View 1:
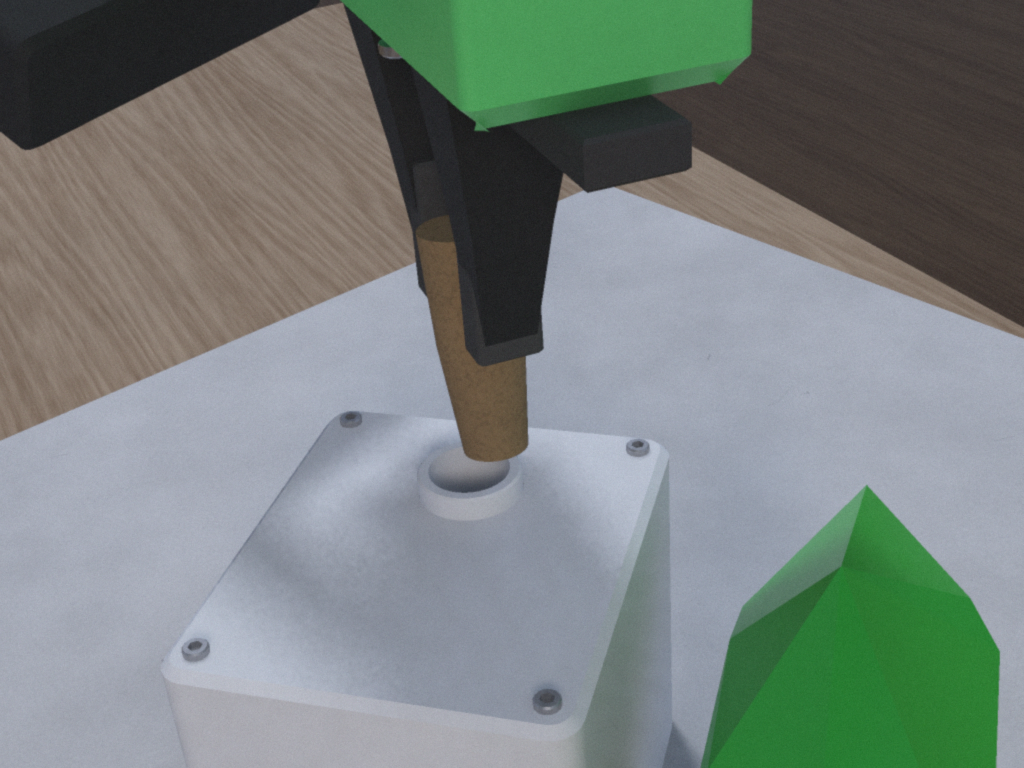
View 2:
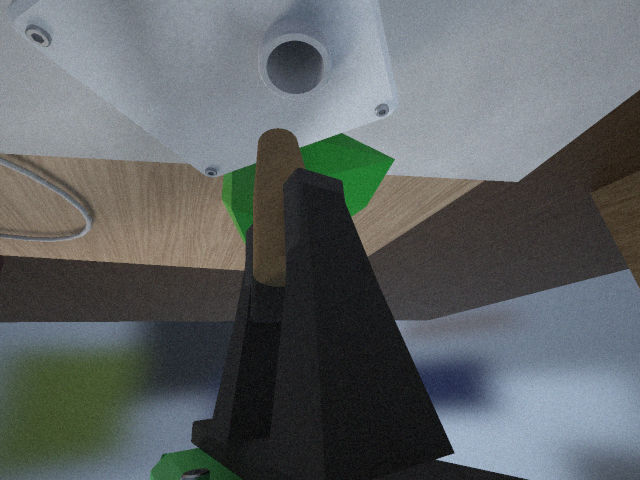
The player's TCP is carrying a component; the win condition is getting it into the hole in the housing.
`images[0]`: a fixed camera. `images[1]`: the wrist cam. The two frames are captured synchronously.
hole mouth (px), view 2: (295, 69)
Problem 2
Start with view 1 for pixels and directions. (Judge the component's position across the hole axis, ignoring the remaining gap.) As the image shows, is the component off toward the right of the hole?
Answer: Yes
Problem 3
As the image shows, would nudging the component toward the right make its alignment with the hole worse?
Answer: Yes
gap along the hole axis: 13 mm
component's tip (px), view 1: (496, 446)
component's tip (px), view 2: (278, 144)
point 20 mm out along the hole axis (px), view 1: (459, 370)
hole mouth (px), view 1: (469, 468)
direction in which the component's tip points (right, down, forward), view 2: [-0.14, -0.85, 0.51]
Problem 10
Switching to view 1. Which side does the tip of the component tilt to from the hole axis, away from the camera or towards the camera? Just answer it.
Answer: towards
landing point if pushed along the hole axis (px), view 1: (501, 508)
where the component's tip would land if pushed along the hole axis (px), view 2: (277, 110)
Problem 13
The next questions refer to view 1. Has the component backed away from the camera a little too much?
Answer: No
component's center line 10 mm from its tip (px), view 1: (488, 390)
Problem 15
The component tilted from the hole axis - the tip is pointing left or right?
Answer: right
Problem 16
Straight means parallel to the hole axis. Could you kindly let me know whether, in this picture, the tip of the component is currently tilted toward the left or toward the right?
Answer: The tip is tilted toward the right.
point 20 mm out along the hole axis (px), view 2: (299, 131)
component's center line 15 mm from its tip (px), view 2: (282, 187)
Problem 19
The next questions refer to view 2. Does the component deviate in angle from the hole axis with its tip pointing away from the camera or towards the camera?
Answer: away
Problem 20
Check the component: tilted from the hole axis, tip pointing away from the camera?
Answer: yes
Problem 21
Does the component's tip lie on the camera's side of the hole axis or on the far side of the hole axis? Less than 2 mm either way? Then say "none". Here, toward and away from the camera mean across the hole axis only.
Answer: far side
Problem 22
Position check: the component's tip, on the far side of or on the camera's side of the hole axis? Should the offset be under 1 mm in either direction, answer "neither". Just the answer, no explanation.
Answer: far side
